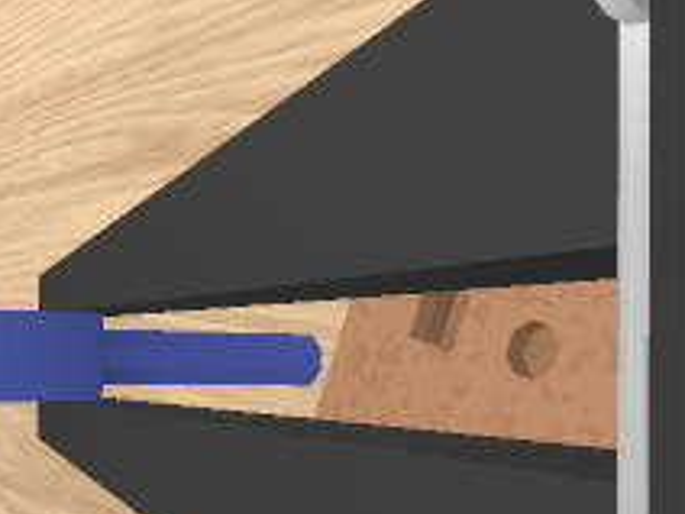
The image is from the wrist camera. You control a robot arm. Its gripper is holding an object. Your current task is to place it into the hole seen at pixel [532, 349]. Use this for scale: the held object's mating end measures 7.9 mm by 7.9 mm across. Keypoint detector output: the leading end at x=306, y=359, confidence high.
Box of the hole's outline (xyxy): [506, 320, 559, 379]
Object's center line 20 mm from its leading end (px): x=194, y=358
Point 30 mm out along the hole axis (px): x=389, y=321
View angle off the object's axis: 53 deg
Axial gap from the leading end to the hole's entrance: 34.8 mm
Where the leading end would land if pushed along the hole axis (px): x=468, y=387
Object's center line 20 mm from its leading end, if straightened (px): x=199, y=341
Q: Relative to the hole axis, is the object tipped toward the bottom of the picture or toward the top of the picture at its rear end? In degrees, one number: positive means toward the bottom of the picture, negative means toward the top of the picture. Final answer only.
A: 7
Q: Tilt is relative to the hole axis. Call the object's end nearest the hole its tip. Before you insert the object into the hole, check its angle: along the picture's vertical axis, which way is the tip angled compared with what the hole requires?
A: Up
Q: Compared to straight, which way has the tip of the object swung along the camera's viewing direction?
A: Toward the camera
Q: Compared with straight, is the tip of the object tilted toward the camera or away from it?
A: The tip is tilted 2° toward the camera.
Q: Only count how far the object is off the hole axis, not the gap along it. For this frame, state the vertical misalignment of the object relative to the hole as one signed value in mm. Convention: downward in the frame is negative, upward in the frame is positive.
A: -7.9 mm
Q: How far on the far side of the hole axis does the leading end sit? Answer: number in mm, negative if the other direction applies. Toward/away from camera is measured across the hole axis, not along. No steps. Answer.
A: 10.8
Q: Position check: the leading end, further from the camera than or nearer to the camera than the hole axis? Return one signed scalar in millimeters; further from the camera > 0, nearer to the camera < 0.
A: 10.8
